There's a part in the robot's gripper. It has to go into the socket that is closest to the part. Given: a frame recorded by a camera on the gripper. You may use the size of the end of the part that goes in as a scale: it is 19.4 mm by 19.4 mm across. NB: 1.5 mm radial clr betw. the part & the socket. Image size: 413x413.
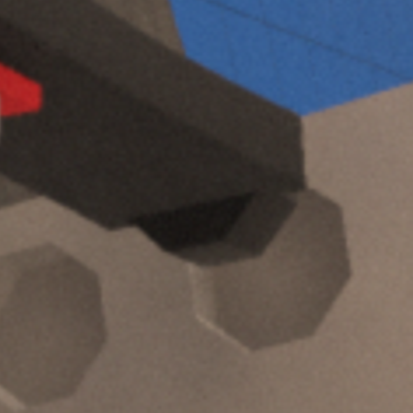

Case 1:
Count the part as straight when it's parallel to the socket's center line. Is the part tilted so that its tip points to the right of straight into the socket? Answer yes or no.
yes

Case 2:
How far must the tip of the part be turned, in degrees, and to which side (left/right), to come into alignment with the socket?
4.1 degrees, left

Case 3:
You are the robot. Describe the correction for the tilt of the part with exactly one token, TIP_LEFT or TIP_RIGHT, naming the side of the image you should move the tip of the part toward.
TIP_LEFT

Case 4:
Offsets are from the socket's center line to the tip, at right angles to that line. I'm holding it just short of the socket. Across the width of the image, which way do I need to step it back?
To the right.

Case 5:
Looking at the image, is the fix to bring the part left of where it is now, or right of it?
The fix is to bring it right.

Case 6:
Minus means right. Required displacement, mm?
-1.8 mm

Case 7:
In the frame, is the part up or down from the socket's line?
It's up from the line in the frame.

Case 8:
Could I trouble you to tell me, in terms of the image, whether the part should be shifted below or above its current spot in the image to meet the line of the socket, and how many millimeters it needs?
Below, 7.7 mm
